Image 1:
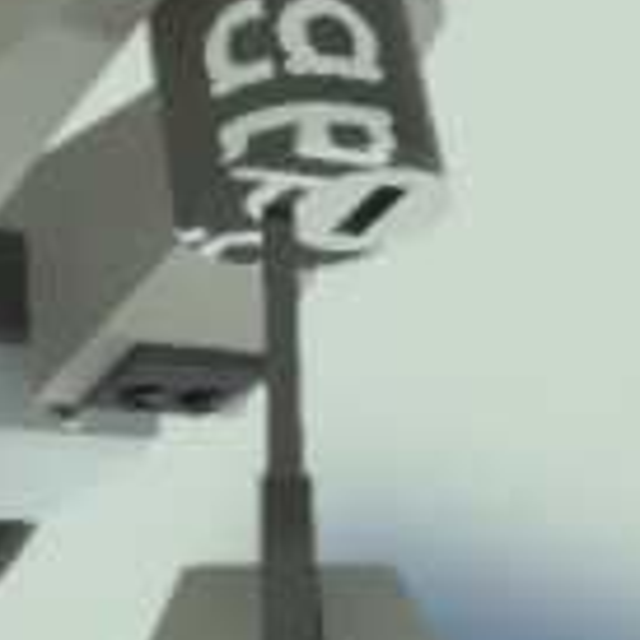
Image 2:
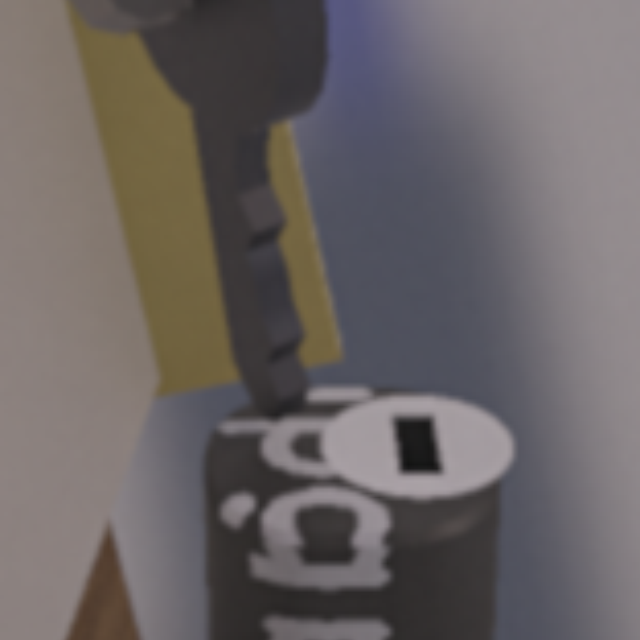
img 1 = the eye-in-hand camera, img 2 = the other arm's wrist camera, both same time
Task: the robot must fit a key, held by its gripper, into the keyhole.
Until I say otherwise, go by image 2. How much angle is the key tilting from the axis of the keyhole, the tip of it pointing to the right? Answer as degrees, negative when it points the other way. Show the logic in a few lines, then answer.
Tip at (279, 411)
30 mm back along its center line: (218, 22)
If it were straight, that would be at (274, 12)
The difference has a component of 54.7 px to the left
At about 15.16 px/mm, that's 54.7 / 15.16 = 3.6 mm
Its rear end leans asin(3.6 / 30) = 7° that way, so its tip points to the right
Final answer: 7
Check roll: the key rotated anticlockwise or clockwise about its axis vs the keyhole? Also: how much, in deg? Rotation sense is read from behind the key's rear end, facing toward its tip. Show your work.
Across its tip, its midline runs from (264, 417) to (295, 404)
Matched to the keyhole, that would run from (261, 413) to (297, 408)
So it's rolled about 29° anticlockwise
Final answer: 29 deg anticlockwise
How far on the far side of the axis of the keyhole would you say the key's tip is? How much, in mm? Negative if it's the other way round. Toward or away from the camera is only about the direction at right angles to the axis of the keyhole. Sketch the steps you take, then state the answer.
Image 2: tip at (279, 411), keyhole at (416, 444)
Image 1: tip at (278, 210), keyhole at (370, 210)
Let g be the gap along the axis, d the offset away from image 2's camera, and s the offset to the right in image 2
s ≈ -9.9 mm
In image 2 it looks 2.1 mm out along the axis: 0.86 g + 0.52 d + 0.02 s = 2.1
In image 1 it looks -1.3 mm out along the axis: 0.89 g - 0.36 d + 0.29 s = -1.3
Solving: g = 2.1 mm, d = 0.9 mm
Final answer: 0.9
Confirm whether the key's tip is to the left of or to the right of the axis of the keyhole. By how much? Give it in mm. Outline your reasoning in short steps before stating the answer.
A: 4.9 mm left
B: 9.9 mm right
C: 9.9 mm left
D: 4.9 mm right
Tip at (279, 411), keyhole at (416, 444)
Gap along the axis ≈ 2.1 mm
Pushed straight in, it lands at (280, 436)
Its miss has a component of 136.7 px to the left
Scale that way ≈ 13.78 px/mm
Offset = 136.7 / 13.78 = 9.9 mm
Final answer: C
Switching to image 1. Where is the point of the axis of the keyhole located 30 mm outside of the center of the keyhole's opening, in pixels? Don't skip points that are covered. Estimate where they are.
(441, 562)
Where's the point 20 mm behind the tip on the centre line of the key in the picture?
(284, 447)
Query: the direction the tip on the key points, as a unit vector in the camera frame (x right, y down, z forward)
[0.00, -0.82, 0.57]
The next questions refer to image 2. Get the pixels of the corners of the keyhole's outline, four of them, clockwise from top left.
(390, 415), (433, 414), (444, 475), (399, 476)
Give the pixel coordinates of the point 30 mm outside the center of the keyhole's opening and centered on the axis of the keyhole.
(424, 47)
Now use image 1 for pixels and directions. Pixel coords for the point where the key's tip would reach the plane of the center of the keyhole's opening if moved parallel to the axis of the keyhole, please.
(274, 187)
